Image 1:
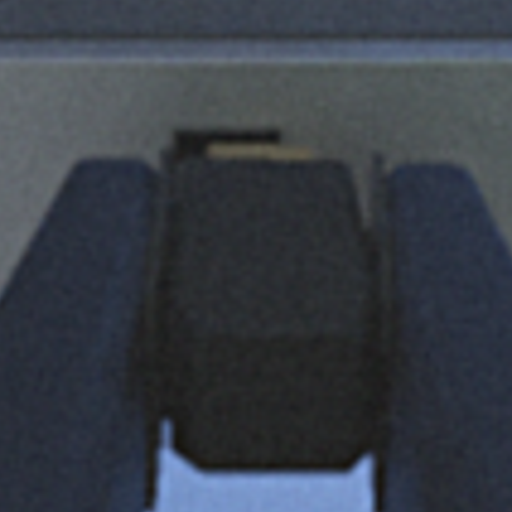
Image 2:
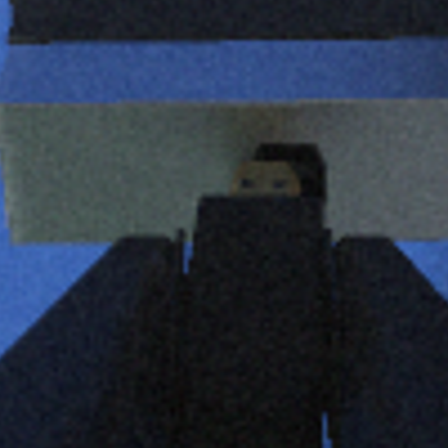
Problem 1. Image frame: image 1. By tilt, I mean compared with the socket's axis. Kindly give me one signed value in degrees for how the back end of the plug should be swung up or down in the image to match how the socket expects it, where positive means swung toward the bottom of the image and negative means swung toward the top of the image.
-7°

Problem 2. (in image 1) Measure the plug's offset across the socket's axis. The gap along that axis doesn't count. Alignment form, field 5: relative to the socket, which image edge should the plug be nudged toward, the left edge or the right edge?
Left edge

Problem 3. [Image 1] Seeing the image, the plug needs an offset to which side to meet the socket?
The left
